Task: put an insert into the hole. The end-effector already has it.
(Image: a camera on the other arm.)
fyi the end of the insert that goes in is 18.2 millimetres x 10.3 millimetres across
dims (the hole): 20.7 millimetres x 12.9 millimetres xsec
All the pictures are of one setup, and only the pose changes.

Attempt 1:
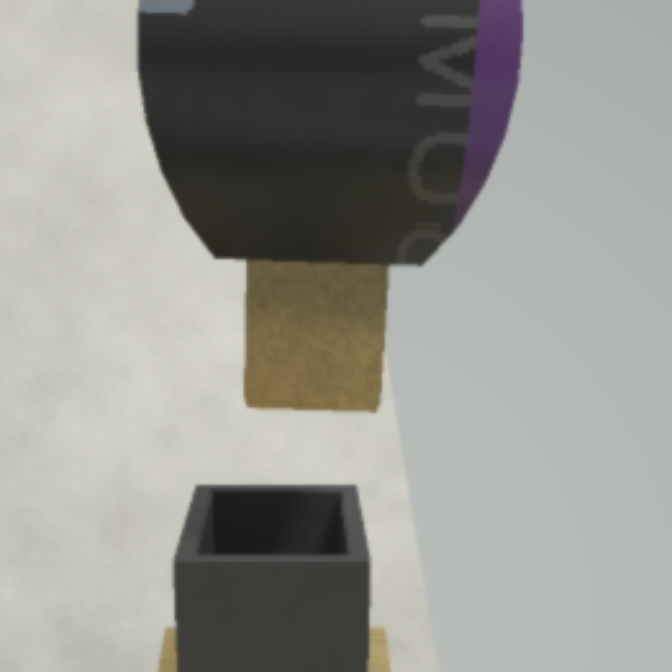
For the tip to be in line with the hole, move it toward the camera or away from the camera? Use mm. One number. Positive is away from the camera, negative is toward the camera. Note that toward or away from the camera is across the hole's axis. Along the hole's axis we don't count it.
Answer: +7.5
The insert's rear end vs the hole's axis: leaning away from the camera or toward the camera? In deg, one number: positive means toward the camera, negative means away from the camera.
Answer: +1
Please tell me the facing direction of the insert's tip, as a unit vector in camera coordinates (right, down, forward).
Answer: [-0.03, 0.92, 0.38]

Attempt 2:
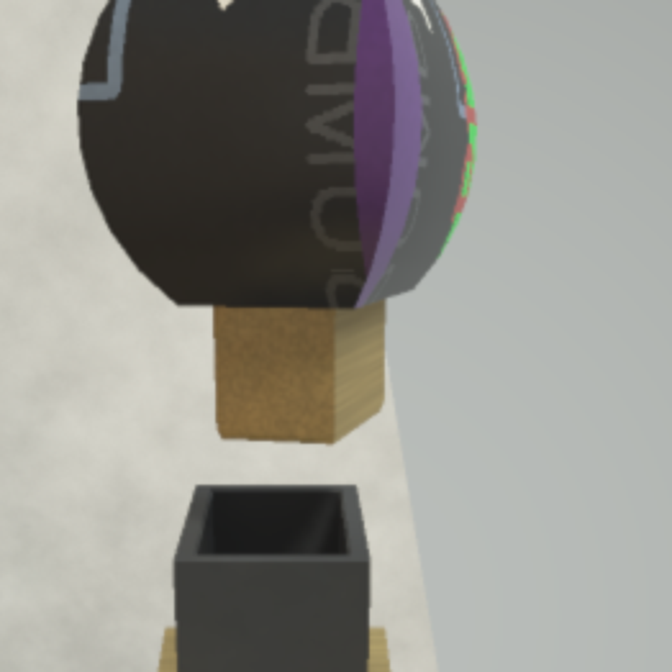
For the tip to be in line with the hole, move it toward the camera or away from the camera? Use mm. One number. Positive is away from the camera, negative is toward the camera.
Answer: 0.0
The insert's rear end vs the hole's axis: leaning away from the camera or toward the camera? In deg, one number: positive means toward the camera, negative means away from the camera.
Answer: -2
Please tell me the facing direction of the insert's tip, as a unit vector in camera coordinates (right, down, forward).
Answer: [0.01, 0.94, 0.33]

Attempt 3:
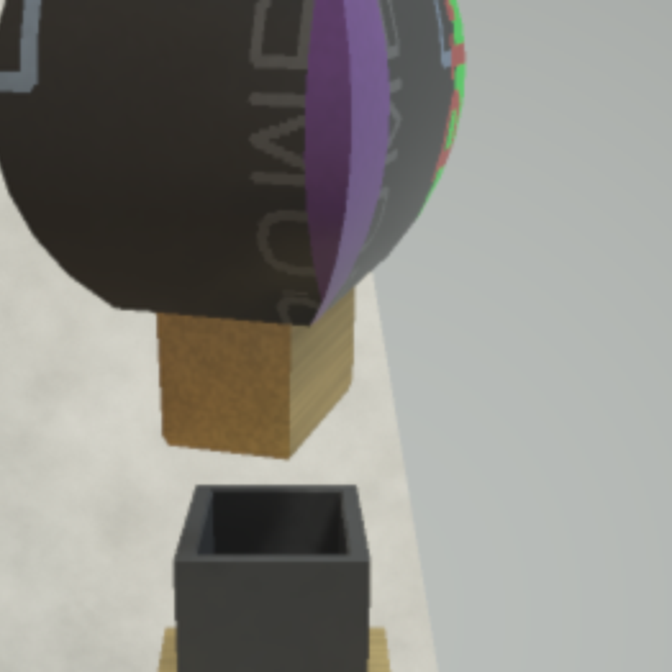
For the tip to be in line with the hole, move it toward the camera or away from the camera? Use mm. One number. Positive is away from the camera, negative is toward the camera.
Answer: +8.4
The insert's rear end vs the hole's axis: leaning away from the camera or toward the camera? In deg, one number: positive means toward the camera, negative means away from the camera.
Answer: +8
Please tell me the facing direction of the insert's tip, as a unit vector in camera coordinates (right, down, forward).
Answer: [0.00, 0.87, 0.49]

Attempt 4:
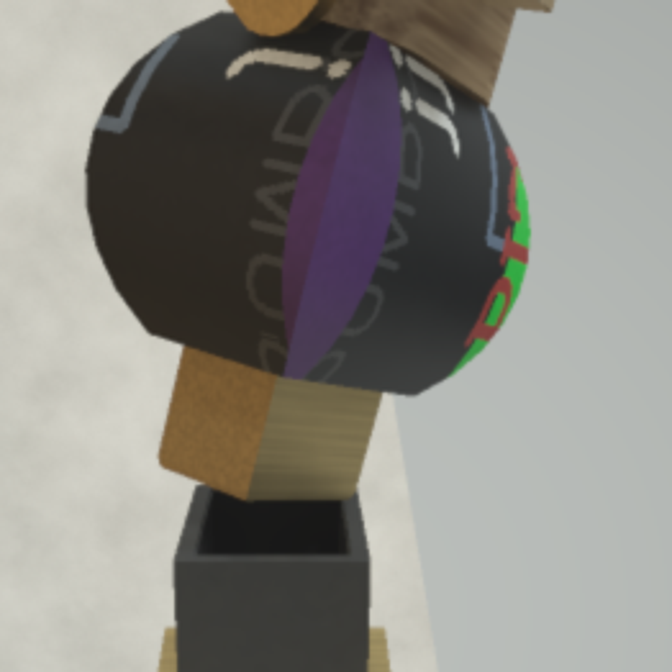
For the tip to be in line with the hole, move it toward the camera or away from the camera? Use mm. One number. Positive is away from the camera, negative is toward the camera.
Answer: -2.0
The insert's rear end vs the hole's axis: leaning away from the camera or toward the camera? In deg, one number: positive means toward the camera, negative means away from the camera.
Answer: -5
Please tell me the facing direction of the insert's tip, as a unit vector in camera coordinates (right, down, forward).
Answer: [-0.25, 0.93, 0.26]

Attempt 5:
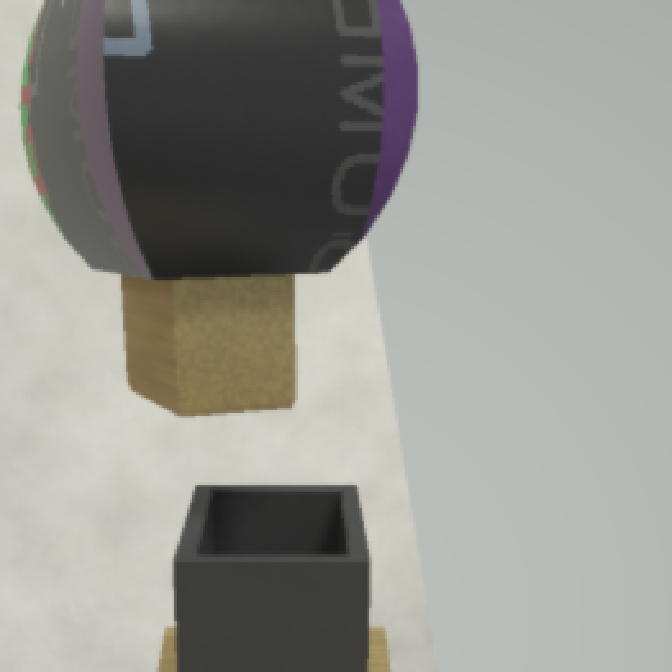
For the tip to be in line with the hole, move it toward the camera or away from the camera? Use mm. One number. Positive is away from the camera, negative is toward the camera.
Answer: -1.3
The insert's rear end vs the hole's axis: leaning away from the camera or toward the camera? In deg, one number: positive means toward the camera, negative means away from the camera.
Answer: -3
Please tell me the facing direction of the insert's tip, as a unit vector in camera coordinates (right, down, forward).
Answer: [0.02, 0.95, 0.32]
